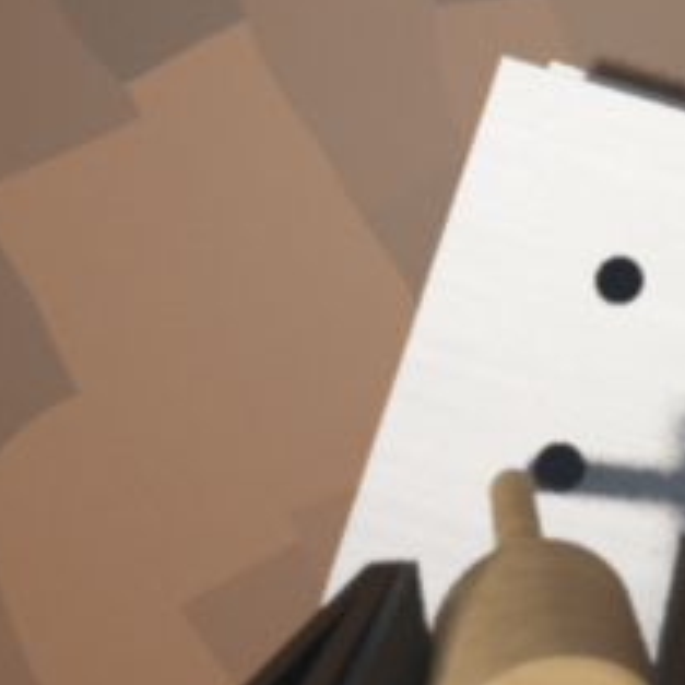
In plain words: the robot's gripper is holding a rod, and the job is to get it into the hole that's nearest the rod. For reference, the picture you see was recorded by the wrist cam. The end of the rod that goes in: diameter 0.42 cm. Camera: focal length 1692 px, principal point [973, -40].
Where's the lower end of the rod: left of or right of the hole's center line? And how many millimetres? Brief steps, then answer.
Leading end at [511, 489], hole at [559, 467]
Gap along the axis ≈ 7.1 mm
Pushed straight in, it lands at [528, 472]
Its miss has a component of 31.2 px left
Scale that way ≈ 10.12 px/mm
Offset = 31.2 / 10.12 = 3.1 mm
Final answer: 3.1 mm left
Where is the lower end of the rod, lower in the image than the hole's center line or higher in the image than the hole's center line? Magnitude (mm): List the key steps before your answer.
Leading end at [511, 489], hole at [559, 467]
Gap along the axis ≈ 7.1 mm
Pushed straight in, it lands at [528, 472]
Its miss has a component of 4.9 px down in the image
Scale that way ≈ 10.25 px/mm
Offset = 4.9 / 10.25 = 0.5 mm
Final answer: 0.5 mm lower
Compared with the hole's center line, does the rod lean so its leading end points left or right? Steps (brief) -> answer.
Leading end at [511, 489]
30 mm back along its center line: [526, 588]
If it were straight, that would be at [420, 578]
The difference has a component of 102.6 px right
At about 12.93 px/mm, that's 102.6 / 12.93 = 7.9 mm
Its rear end leans asin(7.9 / 30) = 15° that way, so its leading end points left
Final answer: Left
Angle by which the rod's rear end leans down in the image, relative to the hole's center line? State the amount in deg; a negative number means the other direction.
+2
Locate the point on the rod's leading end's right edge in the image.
[533, 487]
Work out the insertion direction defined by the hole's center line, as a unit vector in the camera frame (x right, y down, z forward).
[-0.04, 0.08, 1.00]
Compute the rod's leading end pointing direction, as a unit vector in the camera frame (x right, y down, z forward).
[-0.30, 0.04, 0.95]
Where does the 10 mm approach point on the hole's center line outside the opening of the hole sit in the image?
[537, 490]
